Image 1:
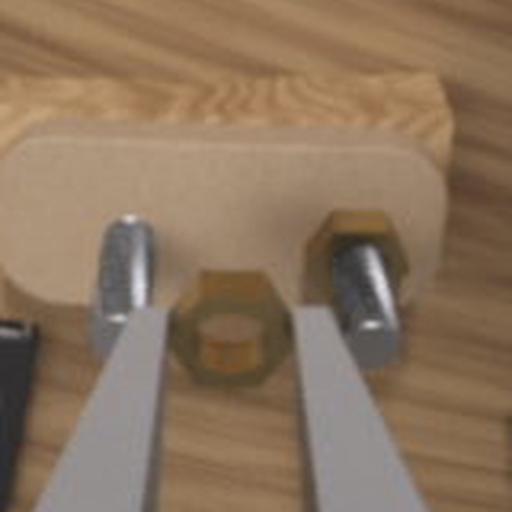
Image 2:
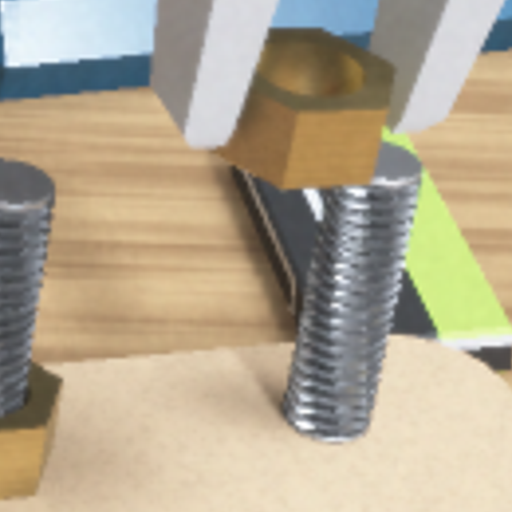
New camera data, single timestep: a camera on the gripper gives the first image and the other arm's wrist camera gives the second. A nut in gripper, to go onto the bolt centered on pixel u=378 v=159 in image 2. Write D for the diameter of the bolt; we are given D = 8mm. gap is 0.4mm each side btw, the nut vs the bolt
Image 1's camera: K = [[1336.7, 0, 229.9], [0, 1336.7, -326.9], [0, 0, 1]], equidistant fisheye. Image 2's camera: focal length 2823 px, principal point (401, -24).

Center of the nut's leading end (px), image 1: (230, 313)
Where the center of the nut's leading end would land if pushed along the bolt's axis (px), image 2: (276, 234)
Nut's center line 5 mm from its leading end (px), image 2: (305, 89)
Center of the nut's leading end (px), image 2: (293, 146)
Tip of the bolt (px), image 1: (117, 341)
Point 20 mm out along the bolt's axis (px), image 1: (104, 438)

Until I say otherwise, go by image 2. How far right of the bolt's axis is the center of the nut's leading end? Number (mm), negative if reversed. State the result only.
-6.9

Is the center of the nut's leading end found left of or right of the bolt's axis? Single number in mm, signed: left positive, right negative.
+6.9
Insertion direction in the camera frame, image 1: [0.00, -0.13, 0.99]

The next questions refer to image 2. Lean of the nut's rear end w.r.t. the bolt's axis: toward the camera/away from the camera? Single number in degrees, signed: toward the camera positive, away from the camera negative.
+2

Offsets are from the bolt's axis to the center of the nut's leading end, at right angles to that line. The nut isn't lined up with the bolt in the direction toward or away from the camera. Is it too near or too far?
Too near

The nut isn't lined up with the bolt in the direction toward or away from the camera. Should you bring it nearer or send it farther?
Farther
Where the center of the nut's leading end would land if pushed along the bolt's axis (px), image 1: (230, 278)
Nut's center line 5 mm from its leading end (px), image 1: (230, 336)

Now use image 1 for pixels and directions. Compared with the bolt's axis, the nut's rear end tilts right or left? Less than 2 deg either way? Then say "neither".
neither

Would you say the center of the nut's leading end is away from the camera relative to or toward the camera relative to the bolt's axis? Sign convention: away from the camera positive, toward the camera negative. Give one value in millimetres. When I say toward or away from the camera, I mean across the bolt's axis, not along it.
-11.1
